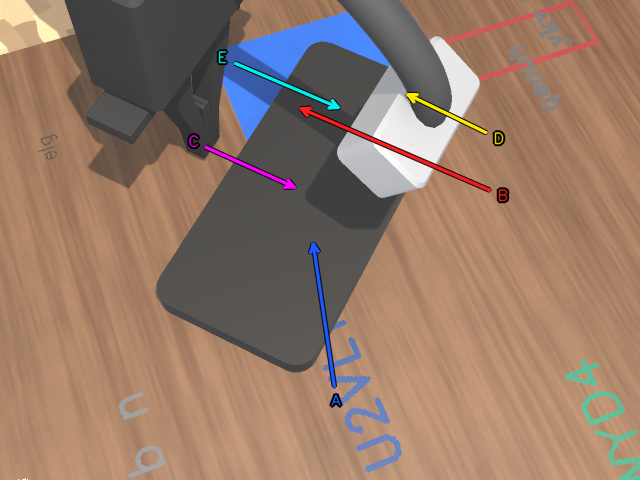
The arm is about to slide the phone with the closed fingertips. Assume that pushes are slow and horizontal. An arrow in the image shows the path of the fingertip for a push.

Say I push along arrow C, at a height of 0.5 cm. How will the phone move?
It slides along with almost no turn.
